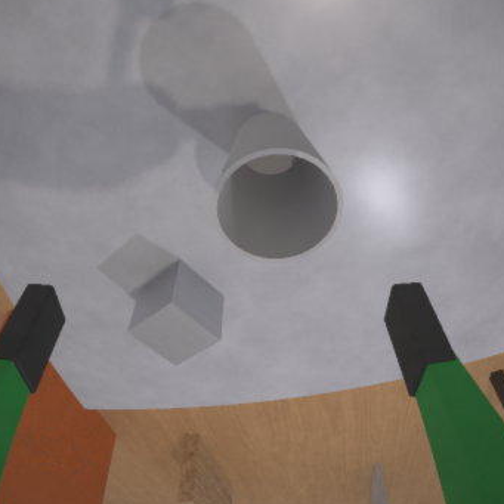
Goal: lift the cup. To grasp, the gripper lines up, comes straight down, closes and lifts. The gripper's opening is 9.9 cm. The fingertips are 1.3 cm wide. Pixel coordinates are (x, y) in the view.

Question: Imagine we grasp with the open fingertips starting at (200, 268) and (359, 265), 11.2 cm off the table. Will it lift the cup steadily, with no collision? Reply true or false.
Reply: false
